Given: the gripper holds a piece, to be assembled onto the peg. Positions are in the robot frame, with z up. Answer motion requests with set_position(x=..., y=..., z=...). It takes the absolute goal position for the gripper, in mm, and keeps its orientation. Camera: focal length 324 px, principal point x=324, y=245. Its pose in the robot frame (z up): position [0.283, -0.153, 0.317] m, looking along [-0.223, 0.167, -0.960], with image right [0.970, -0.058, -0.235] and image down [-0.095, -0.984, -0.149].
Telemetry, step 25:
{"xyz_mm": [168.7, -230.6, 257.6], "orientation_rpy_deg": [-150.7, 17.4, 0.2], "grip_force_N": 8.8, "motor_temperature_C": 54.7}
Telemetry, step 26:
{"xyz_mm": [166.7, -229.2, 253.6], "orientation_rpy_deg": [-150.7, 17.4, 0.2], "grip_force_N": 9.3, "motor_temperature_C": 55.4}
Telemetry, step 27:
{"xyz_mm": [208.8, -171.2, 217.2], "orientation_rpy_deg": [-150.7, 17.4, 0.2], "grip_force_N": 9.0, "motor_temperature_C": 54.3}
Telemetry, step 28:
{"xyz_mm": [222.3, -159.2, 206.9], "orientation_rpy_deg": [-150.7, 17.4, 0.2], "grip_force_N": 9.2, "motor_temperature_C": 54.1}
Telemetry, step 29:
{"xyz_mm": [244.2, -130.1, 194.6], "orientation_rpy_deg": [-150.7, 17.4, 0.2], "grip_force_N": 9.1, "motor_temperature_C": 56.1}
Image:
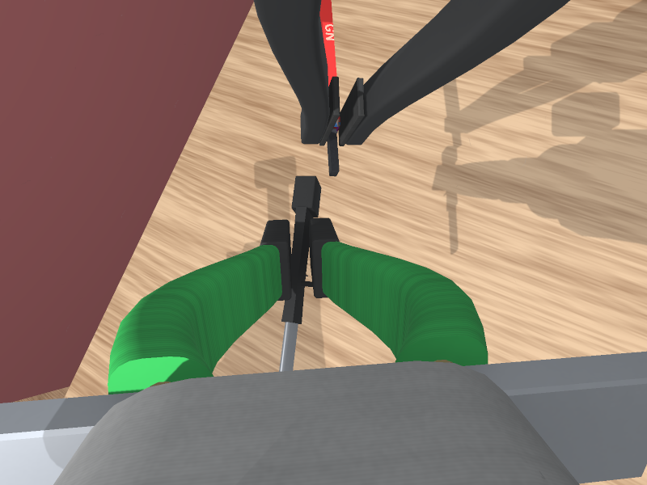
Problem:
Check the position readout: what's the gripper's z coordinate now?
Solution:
194.6 mm
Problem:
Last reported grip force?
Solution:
9.1 N
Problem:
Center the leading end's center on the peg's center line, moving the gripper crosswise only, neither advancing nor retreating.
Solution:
set_position(x=254.0, y=-130.0, z=189.4)
